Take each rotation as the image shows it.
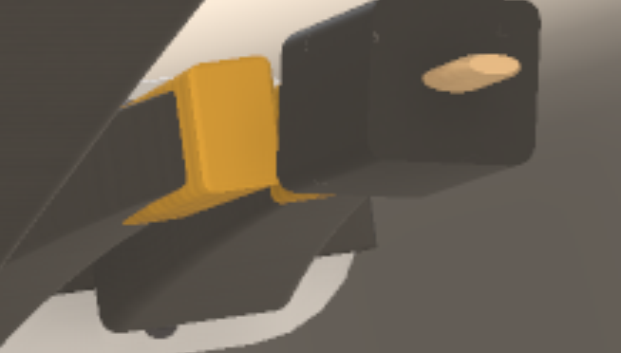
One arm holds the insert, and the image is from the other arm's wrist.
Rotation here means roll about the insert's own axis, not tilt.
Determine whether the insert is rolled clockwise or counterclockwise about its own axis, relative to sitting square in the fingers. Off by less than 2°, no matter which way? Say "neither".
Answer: clockwise
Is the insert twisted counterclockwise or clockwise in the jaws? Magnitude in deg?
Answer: 10° clockwise
